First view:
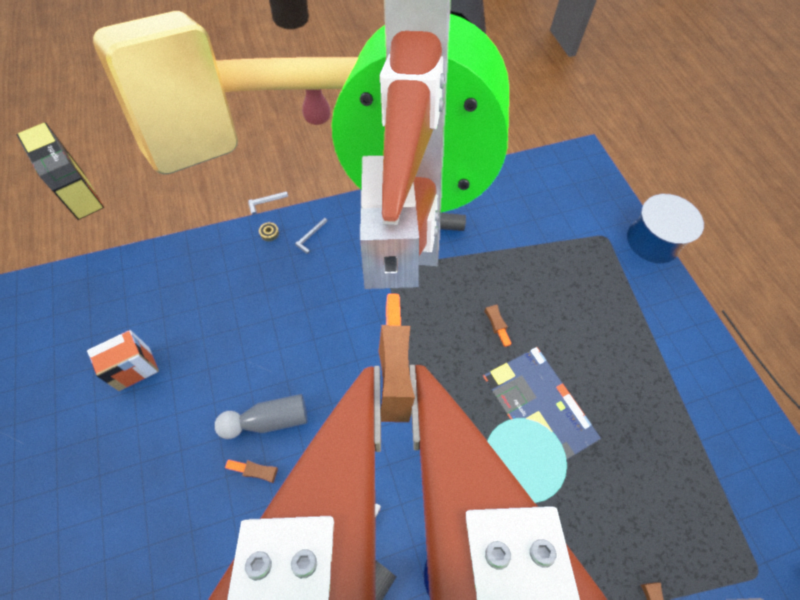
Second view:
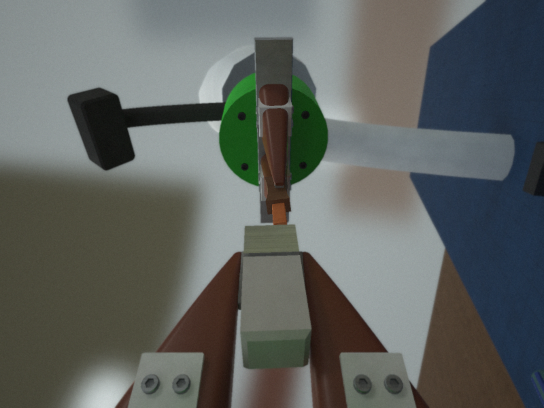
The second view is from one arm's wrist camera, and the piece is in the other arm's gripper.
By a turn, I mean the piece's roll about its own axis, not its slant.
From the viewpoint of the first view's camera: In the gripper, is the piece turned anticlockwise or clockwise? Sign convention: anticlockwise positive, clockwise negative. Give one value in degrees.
-7
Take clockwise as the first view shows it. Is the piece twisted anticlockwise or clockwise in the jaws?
clockwise
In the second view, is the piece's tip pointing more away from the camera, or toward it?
toward
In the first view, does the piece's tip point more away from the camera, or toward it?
away
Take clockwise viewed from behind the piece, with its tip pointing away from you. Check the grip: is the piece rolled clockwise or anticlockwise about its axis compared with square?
clockwise
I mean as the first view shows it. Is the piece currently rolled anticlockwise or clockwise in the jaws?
clockwise
